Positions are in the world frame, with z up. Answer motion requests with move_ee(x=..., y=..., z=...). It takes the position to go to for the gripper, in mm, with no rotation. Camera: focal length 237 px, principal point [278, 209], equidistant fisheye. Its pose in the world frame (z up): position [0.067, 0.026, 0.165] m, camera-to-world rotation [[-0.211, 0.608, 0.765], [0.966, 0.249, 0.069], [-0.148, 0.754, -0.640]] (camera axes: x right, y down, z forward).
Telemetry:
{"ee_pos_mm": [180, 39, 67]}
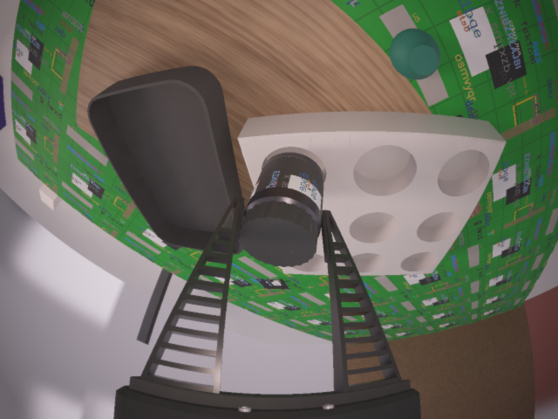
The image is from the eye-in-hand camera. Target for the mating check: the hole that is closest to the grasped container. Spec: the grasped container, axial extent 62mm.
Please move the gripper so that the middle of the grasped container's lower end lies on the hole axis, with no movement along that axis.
move_ee(x=179, y=39, z=67)

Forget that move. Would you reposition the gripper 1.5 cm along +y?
move_ee(x=180, y=54, z=67)
